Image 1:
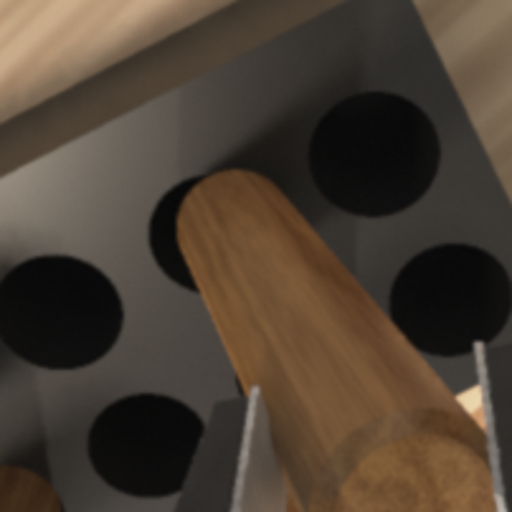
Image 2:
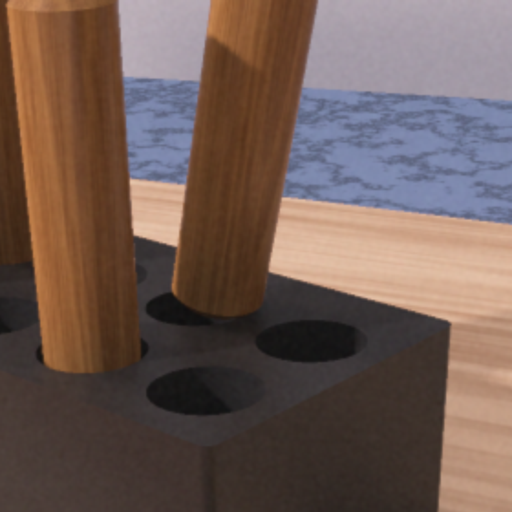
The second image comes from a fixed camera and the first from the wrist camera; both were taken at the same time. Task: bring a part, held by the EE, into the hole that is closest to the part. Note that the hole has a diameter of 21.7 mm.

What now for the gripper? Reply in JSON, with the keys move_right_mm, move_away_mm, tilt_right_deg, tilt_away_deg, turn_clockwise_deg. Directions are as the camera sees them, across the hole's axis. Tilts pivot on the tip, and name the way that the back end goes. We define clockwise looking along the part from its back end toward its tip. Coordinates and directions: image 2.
{"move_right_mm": -3.8, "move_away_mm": 2.1, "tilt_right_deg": -10, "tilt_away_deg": 8, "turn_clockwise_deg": 0}
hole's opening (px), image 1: (214, 235)
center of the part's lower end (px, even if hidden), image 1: (233, 223)
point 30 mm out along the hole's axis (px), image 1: (206, 314)
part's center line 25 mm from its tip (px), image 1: (259, 265)
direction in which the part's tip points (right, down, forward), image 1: [-0.26, -0.27, 0.93]
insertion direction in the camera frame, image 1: [-0.08, -0.39, 0.92]
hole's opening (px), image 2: (198, 306)
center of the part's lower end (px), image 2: (216, 301)
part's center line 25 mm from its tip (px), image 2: (235, 182)
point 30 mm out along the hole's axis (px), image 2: (192, 155)
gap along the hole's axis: 1.8 mm
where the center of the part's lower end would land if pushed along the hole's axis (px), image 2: (216, 309)
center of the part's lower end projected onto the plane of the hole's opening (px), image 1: (233, 219)
